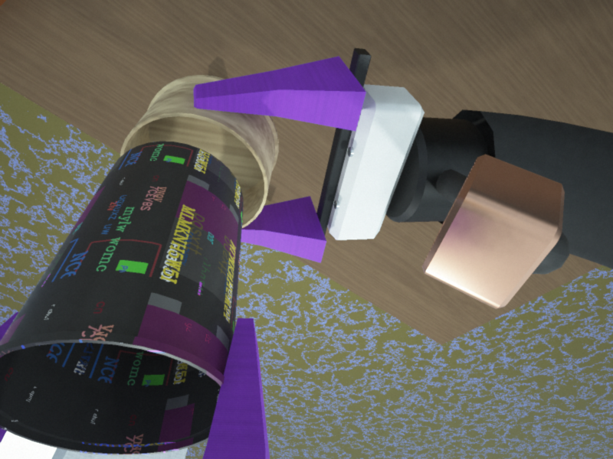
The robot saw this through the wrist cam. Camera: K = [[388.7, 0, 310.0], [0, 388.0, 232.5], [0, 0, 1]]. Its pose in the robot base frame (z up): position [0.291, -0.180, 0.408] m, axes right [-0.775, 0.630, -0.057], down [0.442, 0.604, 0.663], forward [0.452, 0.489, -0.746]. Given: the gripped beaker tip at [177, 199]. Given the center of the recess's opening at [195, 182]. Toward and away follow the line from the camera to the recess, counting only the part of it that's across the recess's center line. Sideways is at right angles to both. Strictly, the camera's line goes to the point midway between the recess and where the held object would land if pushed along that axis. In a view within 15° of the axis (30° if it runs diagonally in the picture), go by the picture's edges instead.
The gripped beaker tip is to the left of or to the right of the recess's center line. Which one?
Left

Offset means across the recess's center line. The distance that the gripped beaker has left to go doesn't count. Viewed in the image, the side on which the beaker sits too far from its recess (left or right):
Left

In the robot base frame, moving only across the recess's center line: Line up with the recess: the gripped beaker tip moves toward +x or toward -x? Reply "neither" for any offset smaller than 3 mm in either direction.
+x
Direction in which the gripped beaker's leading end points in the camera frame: [-0.07, -0.66, 0.75]
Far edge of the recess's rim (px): [173, 226]

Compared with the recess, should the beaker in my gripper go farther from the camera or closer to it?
It should go farther from the camera.

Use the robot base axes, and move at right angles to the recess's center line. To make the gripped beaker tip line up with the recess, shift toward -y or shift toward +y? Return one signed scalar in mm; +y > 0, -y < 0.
5.3

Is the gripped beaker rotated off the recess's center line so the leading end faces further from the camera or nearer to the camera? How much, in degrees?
Further, 3.3 deg

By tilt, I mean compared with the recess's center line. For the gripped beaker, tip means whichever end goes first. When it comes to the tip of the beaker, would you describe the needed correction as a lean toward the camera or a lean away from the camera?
Toward

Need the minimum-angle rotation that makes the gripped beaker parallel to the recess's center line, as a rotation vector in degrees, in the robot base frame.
[3, 5, 0]
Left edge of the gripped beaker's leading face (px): [109, 173]

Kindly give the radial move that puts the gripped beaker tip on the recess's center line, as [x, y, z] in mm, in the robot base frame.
[4.7, 5.3, 0.0]

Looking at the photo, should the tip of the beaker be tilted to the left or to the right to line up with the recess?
To the right.

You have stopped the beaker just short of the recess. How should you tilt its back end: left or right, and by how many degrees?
Left, 4.8°
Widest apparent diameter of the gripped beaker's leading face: 138 px
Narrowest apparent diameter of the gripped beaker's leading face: 102 px
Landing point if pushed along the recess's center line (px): [192, 169]
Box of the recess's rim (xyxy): [122, 116, 264, 234]
